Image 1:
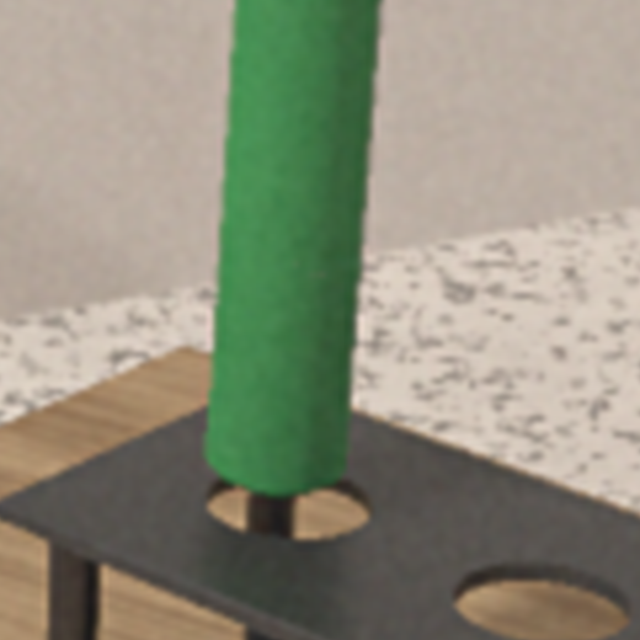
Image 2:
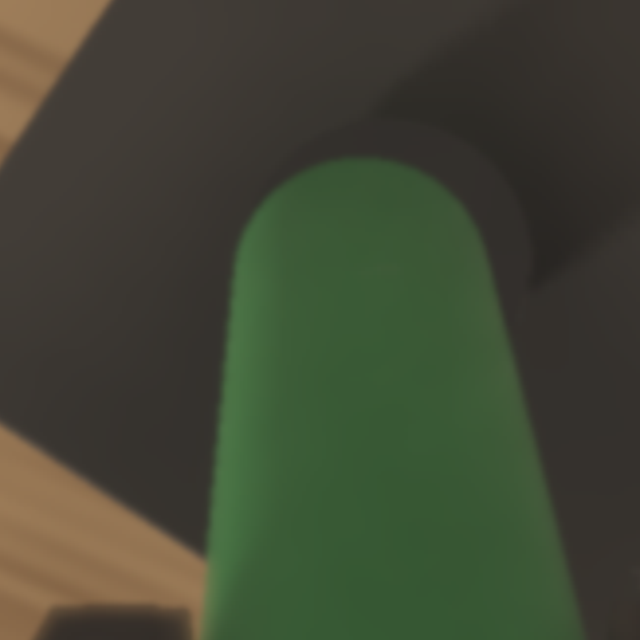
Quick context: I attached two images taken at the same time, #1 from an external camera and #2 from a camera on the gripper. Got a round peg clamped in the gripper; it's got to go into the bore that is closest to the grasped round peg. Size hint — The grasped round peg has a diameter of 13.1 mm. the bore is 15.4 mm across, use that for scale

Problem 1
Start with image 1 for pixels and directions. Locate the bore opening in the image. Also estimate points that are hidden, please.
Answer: (288, 501)
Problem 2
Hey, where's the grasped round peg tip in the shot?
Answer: (275, 467)
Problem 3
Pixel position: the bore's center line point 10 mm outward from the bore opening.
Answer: (292, 401)
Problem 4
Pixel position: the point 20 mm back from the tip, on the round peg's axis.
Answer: (289, 273)
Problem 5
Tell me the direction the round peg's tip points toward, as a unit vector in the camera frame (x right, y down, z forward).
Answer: [-0.01, 0.95, 0.32]
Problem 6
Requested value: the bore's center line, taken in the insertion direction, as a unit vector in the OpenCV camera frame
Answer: [0.01, 0.97, 0.25]
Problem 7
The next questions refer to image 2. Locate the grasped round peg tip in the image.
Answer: (361, 278)
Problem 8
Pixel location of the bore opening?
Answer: (387, 264)
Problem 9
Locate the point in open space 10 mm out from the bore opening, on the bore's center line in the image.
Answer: (386, 301)
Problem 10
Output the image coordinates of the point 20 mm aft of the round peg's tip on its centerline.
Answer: (370, 394)
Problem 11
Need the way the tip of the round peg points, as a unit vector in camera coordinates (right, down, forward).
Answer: [-0.06, -0.37, 0.93]
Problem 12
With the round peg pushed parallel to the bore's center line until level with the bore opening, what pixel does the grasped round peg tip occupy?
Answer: (362, 266)
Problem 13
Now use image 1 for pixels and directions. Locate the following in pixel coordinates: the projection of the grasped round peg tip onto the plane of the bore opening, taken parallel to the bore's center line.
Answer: (274, 500)
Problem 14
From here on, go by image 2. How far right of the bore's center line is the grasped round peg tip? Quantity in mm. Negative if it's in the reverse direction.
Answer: -1.3
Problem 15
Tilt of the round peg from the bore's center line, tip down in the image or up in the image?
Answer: up
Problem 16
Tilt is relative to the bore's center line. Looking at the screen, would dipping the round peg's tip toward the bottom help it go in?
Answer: Yes
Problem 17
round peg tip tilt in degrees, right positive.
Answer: -2.0
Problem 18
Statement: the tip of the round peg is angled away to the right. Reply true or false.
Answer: false
